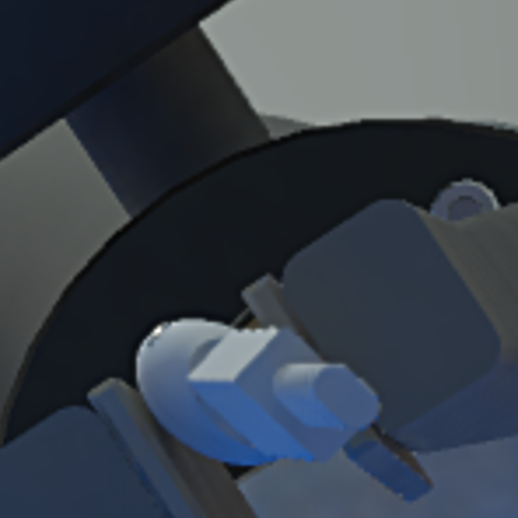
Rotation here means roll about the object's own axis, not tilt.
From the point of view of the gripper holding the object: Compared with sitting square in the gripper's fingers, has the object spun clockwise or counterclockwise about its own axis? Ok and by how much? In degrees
13 deg clockwise
